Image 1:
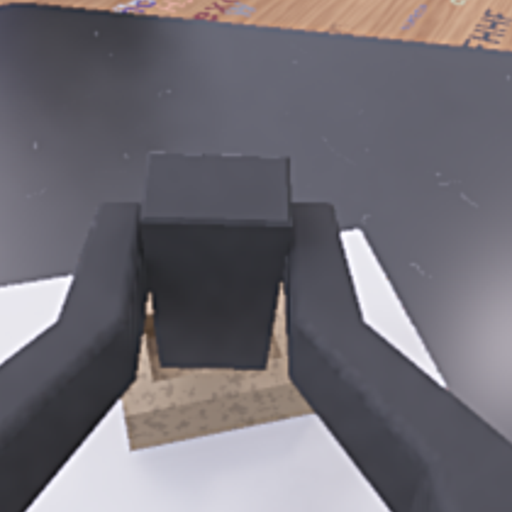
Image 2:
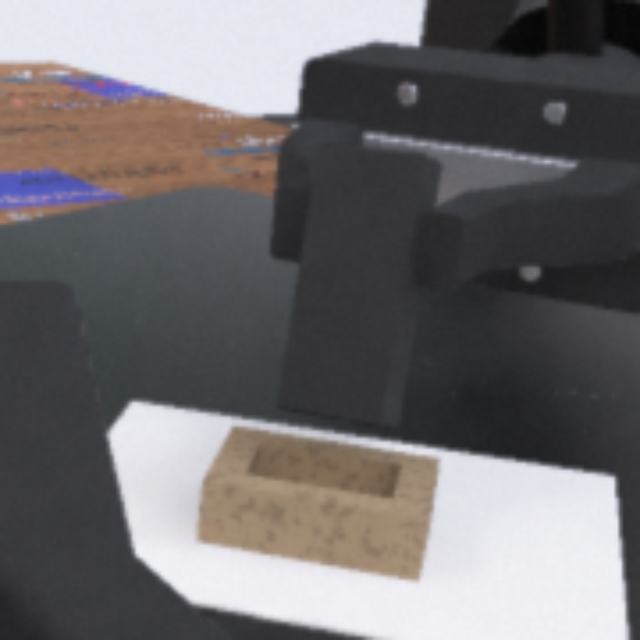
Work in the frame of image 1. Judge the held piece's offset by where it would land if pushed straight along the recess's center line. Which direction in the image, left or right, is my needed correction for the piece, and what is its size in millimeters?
Left, 1 mm
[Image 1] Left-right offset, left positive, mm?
-1 mm
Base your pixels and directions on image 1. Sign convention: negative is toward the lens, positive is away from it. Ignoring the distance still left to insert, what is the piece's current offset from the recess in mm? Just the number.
-9
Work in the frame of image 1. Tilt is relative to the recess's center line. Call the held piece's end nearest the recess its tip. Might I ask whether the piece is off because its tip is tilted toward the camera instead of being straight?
No
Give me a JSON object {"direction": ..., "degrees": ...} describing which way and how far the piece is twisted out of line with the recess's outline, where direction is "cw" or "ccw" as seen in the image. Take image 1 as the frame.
{"direction": "cw", "degrees": 13}
